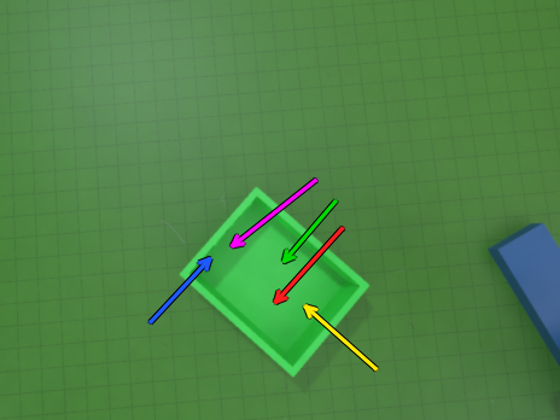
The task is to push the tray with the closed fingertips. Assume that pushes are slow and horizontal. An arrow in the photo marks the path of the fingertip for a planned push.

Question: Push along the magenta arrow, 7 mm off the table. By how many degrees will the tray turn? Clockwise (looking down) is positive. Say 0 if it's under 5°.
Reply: -43
